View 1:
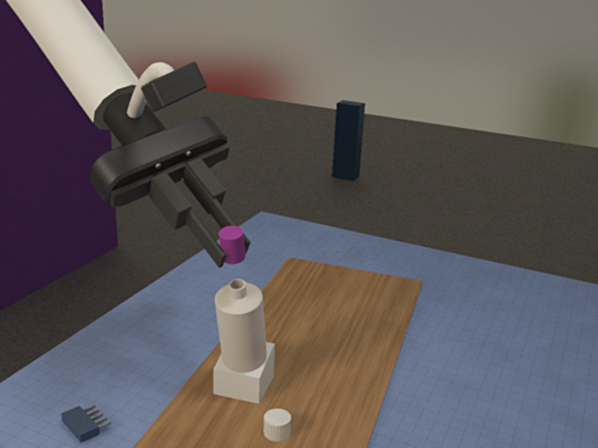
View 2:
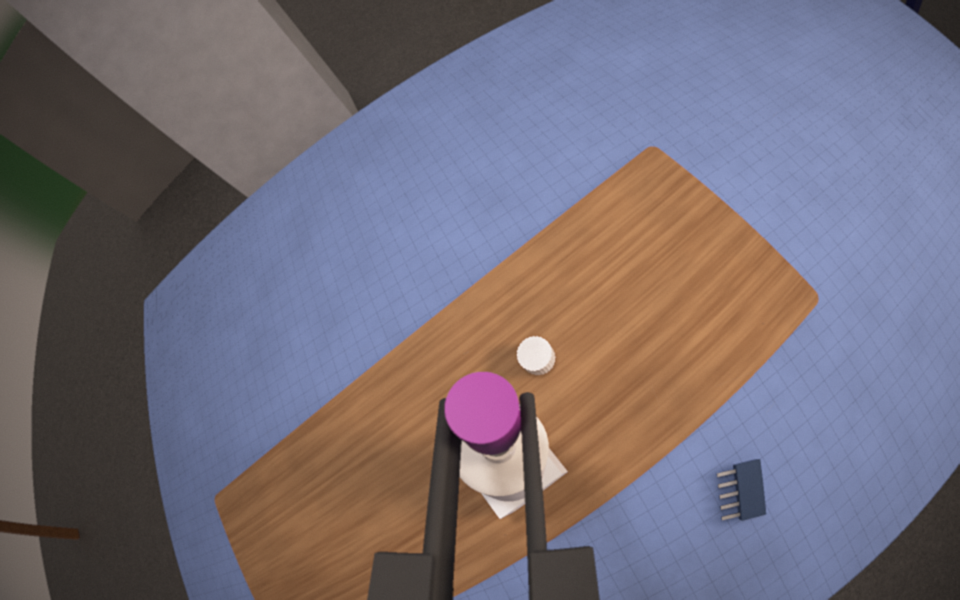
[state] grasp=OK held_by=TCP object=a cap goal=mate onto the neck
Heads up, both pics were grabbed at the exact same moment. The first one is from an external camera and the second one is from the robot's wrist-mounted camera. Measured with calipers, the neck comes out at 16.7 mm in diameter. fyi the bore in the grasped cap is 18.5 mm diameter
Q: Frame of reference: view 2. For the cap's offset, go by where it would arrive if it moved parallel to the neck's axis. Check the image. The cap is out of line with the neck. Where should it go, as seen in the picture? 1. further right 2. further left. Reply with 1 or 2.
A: 2

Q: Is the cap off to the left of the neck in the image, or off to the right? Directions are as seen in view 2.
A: It's off to the right.

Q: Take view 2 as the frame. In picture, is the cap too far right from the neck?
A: Yes
